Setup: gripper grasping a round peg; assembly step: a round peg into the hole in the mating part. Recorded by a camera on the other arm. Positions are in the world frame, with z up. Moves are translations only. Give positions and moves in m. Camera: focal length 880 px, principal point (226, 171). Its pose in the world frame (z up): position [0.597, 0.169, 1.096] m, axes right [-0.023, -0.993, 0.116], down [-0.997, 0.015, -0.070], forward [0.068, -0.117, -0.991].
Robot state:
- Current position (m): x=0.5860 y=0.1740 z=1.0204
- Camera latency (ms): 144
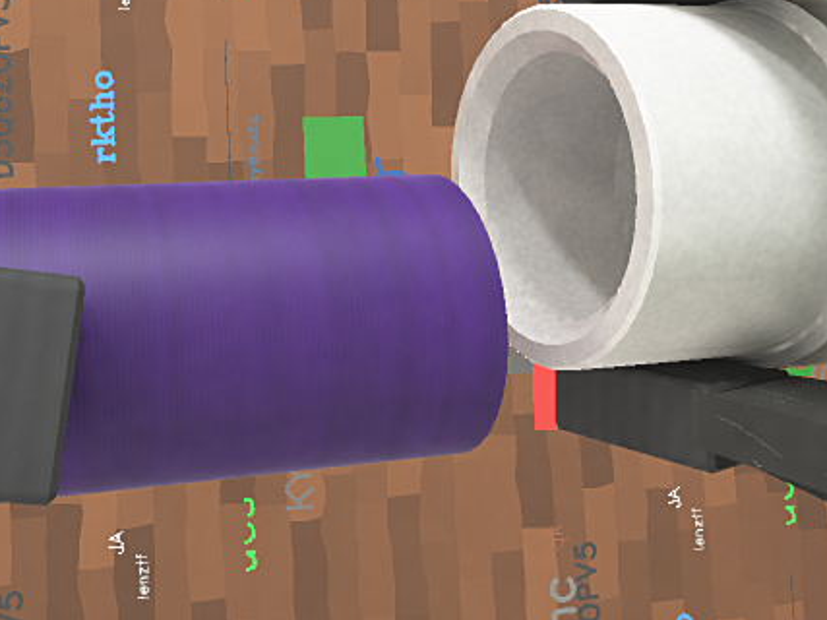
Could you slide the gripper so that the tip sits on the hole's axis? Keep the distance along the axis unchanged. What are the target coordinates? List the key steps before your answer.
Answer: Now at x=0.5860 y=0.1740 z=1.0204
Move by x=0.0111 y=0.0002 z=0.0007
x: 0.5860 + 0.0111 = 0.5971
y: 0.1740 + 0.0002 = 0.1742
z: 1.0204 + 0.0007 = 1.0211
So: x=0.5971 y=0.1742 z=1.0211
